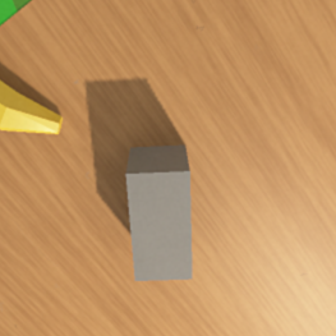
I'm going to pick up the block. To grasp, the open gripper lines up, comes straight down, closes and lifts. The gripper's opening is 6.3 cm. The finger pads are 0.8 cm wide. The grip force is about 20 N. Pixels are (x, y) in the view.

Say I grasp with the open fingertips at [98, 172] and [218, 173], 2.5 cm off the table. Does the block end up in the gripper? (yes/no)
yes
